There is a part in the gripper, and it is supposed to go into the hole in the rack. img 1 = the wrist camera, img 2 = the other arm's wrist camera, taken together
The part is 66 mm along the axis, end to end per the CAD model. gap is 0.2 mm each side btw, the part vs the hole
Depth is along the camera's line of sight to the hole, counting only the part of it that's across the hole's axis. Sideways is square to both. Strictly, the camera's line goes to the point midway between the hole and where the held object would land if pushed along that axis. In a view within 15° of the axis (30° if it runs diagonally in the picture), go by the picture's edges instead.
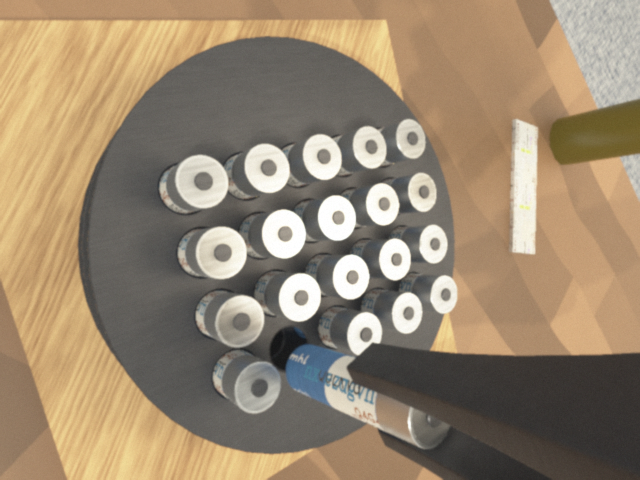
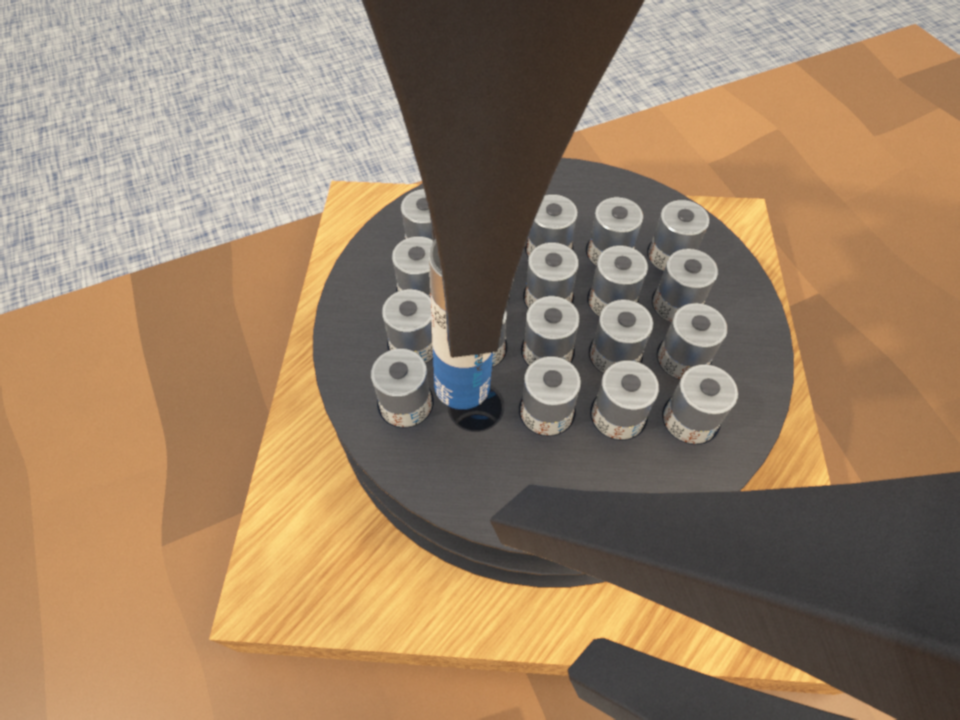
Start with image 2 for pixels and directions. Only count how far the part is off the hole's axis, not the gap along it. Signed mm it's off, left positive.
4.5 mm
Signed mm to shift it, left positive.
-4.5 mm
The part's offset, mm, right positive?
-4.5 mm
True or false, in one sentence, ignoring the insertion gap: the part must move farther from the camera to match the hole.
True, it must move farther from the camera.
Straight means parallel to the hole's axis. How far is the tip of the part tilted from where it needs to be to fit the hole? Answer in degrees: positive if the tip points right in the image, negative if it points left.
-2.5°
